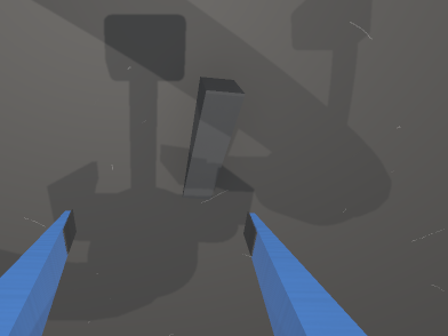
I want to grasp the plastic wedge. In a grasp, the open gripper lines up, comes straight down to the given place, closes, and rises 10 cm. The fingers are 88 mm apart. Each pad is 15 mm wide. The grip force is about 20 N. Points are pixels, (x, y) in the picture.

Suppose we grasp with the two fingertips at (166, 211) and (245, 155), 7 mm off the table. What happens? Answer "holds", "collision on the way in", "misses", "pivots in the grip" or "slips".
slips
